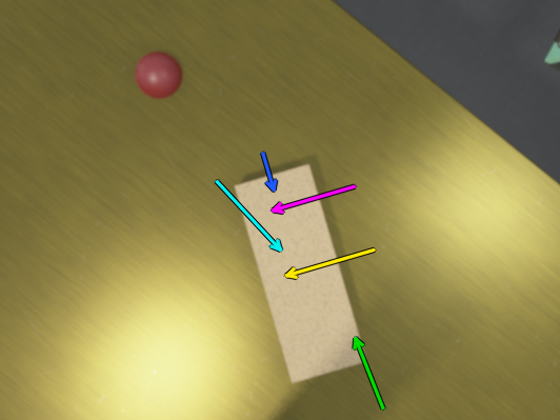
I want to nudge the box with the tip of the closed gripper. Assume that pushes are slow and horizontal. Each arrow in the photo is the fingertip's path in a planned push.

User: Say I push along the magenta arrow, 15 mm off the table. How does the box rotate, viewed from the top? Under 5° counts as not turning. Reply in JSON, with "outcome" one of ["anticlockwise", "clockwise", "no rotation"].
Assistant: {"outcome": "anticlockwise"}
